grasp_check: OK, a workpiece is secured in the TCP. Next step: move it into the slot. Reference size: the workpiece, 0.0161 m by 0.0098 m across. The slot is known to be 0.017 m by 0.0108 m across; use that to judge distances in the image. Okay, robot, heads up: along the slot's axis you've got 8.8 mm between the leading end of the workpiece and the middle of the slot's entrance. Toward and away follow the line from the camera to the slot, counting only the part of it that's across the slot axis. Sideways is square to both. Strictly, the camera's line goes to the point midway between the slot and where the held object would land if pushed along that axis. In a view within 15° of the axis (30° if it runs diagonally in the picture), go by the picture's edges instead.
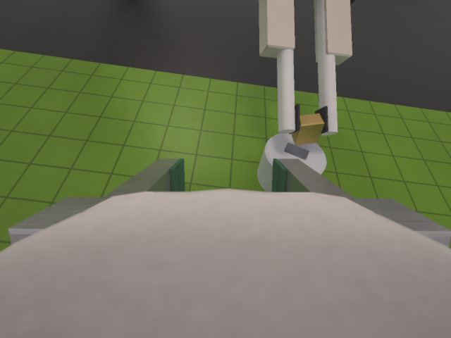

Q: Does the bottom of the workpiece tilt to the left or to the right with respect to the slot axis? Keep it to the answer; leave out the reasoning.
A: right
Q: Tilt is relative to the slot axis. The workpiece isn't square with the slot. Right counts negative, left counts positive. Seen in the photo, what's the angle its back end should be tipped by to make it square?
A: -6°
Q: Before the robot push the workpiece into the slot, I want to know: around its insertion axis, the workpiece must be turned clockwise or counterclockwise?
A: Clockwise
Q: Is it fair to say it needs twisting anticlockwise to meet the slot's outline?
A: No
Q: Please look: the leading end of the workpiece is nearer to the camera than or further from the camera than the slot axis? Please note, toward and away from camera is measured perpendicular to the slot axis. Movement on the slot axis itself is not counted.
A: further
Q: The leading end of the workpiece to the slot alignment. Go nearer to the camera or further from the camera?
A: nearer
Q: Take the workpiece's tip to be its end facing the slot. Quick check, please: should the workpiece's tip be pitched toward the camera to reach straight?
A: Yes
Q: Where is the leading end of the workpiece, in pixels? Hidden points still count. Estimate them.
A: (304, 139)
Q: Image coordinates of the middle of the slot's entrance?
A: (296, 151)
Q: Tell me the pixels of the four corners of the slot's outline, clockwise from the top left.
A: (287, 142), (309, 150), (306, 160), (283, 151)
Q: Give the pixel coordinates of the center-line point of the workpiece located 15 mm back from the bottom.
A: (308, 124)
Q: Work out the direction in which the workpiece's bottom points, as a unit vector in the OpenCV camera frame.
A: [0.03, 0.60, 0.80]
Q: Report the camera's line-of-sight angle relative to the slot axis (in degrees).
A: 47
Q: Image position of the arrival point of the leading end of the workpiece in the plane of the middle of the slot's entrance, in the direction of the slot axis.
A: (300, 148)
